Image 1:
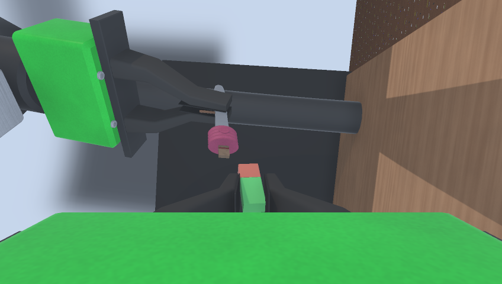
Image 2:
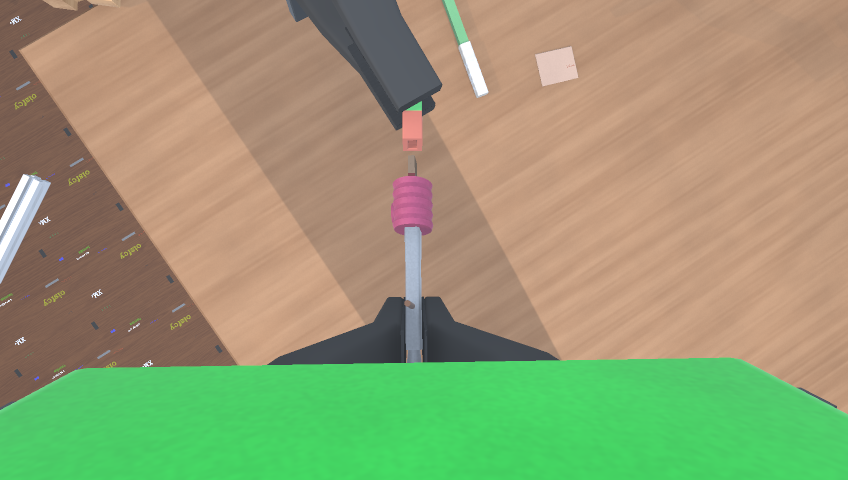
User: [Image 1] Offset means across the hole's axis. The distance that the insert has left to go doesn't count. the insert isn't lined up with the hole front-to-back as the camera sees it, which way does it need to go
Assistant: back, away from the camera
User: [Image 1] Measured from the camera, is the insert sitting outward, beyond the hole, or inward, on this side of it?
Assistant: Inward
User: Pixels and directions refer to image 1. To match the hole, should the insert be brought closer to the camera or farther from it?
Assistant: Farther
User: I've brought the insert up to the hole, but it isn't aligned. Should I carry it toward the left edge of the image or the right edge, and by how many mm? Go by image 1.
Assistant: The right edge, 11 mm
